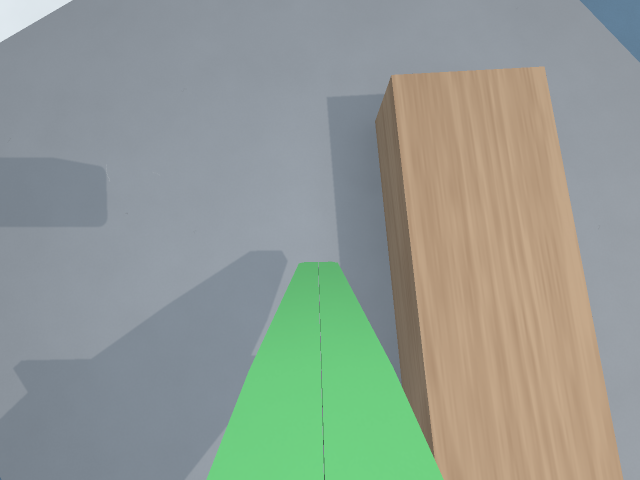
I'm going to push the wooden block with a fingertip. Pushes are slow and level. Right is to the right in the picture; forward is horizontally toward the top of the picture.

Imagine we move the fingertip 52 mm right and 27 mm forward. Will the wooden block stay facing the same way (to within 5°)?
No

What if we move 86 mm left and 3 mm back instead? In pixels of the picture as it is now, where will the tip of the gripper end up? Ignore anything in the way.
(94, 272)

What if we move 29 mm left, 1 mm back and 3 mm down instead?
(244, 269)
